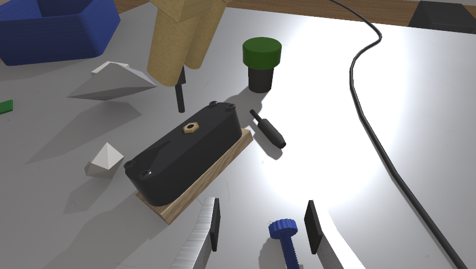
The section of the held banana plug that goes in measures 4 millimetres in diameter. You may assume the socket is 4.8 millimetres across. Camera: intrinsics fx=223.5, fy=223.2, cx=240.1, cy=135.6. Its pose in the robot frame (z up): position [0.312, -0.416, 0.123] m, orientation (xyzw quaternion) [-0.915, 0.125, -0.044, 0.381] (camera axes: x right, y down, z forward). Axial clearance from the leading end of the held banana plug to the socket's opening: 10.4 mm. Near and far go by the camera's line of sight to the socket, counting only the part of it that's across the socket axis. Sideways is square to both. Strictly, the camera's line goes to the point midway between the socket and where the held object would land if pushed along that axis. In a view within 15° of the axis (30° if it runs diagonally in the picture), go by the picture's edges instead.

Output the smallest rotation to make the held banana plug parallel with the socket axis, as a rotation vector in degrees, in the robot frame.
[8, -13, 4]

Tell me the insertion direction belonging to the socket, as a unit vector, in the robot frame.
[0.16, -0.21, -0.96]

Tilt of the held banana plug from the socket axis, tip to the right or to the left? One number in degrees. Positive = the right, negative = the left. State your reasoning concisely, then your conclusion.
Tip at [182, 112]
10 mm back along its center line: [179, 96]
If it were straight, that would be at [175, 98]
The difference has a component of 4.3 px to the right
At about 1.69 px/mm, that's 4.3 / 1.69 = 2.5 mm
Its tail end leans asin(2.5 / 10) = 14° that way, so its tip points to the left
So: -14

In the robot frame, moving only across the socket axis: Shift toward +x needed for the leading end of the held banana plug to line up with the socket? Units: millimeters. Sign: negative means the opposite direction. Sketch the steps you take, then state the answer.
Move to the right ≈ 1.3 mm, along [0.98, 0.16, 0.13]
Move away from the viewer ≈ -2.0 mm, along [-0.13, 0.96, -0.23]
x: 1.3 × 0.98 + -2.0 × -0.13 = 1.5 mm
So: +1.5

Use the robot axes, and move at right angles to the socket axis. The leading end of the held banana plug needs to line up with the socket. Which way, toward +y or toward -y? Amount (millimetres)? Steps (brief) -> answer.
Move to the right ≈ 1.3 mm, along [0.98, 0.16, 0.13]
Move away from the viewer ≈ -2.0 mm, along [-0.13, 0.96, -0.23]
y: 1.3 × 0.16 + -2.0 × 0.96 = -1.7 mm
So: -y, 1.7 mm

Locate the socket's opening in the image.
[190, 126]

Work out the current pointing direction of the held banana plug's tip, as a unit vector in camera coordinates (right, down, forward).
[0.03, 0.91, 0.41]

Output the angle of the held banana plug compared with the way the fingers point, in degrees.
42 deg

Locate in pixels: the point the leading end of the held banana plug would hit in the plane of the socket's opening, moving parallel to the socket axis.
[188, 125]

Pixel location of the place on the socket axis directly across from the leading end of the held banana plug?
[184, 112]

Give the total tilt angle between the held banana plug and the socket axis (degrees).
16 deg
